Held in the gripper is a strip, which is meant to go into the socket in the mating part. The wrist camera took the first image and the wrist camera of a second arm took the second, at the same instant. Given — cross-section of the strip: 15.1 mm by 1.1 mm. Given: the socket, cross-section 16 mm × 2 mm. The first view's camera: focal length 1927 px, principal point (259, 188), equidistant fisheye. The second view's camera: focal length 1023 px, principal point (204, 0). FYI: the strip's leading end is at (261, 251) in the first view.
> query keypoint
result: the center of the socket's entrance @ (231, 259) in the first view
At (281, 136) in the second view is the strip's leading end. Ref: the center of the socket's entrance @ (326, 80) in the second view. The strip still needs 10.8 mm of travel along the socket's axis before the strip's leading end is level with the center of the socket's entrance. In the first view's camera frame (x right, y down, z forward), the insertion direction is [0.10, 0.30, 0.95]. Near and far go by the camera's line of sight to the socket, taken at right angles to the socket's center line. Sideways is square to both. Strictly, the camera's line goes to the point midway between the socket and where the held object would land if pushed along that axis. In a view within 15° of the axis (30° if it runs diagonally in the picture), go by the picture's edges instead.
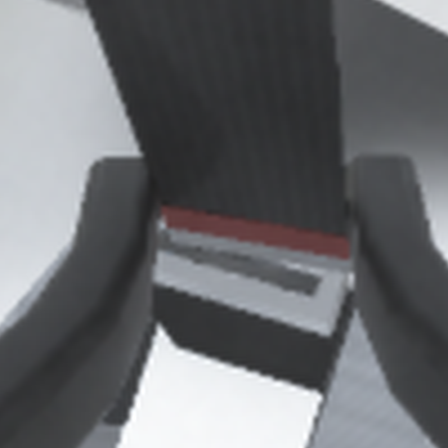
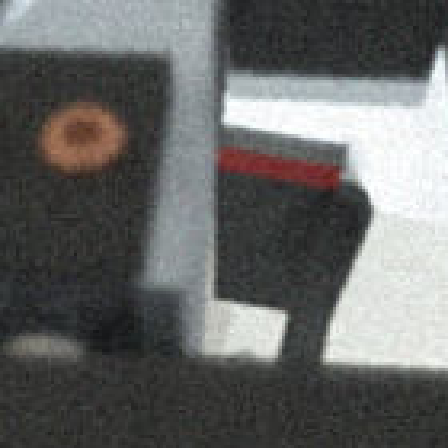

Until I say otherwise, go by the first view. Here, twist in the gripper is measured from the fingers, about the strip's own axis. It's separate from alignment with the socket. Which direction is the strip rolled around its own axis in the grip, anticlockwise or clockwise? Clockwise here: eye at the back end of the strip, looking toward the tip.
clockwise

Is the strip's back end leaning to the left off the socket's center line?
no

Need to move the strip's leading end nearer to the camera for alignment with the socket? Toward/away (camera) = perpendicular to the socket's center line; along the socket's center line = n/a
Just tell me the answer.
no

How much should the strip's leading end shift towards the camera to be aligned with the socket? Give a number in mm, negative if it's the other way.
-3.5

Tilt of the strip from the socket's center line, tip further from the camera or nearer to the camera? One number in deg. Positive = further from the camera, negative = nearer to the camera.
0

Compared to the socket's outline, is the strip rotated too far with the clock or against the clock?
against

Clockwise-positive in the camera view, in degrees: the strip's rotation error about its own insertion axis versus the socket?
-7°
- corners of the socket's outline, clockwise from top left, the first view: (150, 223), (320, 275), (313, 296), (142, 244)
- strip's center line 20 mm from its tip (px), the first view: (244, 174)
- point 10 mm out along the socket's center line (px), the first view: (218, 228)
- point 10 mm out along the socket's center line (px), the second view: (320, 127)
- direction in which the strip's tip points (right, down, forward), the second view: [0.00, -0.57, -0.82]
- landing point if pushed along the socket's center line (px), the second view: (285, 86)
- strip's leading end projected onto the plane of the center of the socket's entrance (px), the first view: (273, 284)

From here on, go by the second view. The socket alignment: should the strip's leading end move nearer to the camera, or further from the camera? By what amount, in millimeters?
1.4 mm further

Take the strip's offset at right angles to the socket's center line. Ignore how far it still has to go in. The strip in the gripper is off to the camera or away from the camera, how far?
To the camera, 1.4 mm.
